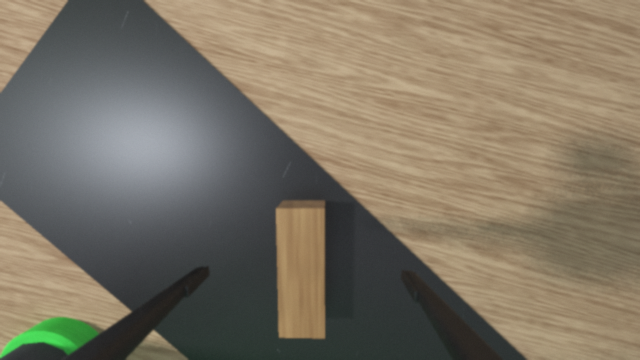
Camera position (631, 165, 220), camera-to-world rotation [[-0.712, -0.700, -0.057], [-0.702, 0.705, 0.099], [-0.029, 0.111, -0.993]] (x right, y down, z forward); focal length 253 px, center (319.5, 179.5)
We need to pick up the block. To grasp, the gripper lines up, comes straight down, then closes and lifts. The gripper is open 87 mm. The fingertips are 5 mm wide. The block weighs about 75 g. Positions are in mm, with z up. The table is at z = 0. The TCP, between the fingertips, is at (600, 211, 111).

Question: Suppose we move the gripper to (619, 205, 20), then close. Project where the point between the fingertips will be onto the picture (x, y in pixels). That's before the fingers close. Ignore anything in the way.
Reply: (302, 197)

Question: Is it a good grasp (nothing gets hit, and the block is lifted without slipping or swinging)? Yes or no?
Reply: No
